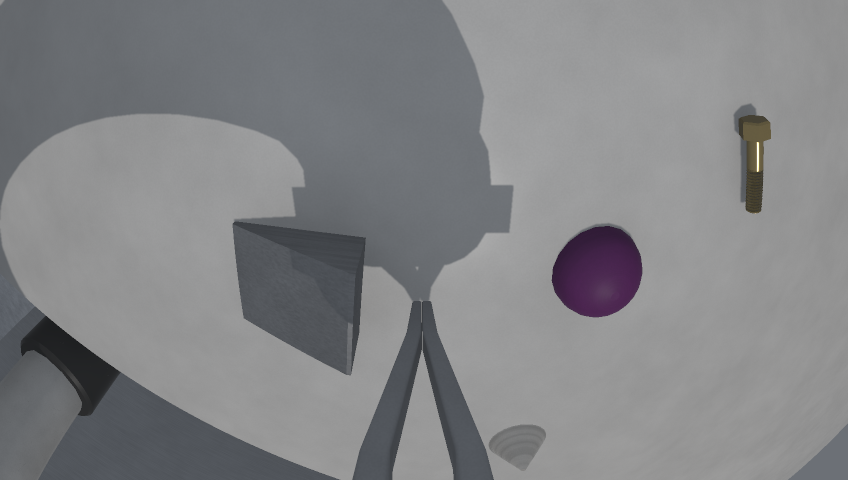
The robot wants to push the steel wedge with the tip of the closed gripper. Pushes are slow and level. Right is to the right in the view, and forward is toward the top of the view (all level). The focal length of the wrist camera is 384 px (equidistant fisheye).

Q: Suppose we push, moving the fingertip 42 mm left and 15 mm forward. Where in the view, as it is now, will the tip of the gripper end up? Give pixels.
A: (326, 281)

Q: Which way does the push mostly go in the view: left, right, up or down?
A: left

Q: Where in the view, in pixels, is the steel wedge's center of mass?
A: (310, 295)

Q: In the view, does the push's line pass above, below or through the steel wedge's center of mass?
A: Above it

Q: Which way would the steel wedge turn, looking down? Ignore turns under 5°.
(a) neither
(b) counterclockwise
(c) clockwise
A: b

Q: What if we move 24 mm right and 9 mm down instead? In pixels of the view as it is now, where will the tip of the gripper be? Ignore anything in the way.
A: (474, 299)

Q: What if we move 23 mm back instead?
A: (422, 348)

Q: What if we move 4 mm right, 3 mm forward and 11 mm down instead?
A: (430, 292)

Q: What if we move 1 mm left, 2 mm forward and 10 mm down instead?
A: (419, 294)

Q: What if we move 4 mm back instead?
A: (422, 319)
